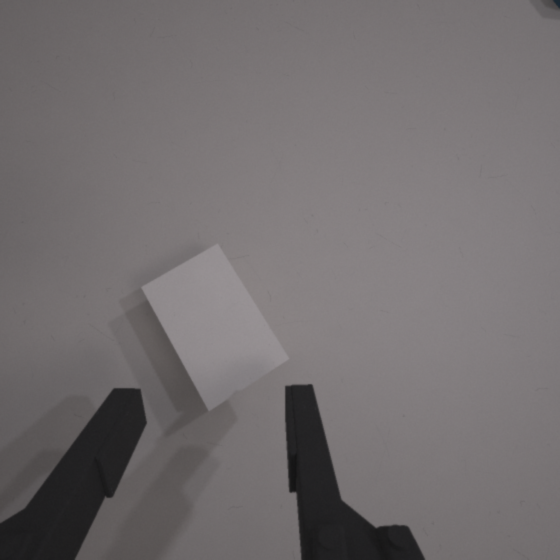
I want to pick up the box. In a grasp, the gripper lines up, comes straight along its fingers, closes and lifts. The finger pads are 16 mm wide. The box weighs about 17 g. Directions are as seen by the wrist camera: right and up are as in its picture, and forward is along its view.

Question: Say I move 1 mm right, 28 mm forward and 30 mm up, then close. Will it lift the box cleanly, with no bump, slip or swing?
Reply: No.
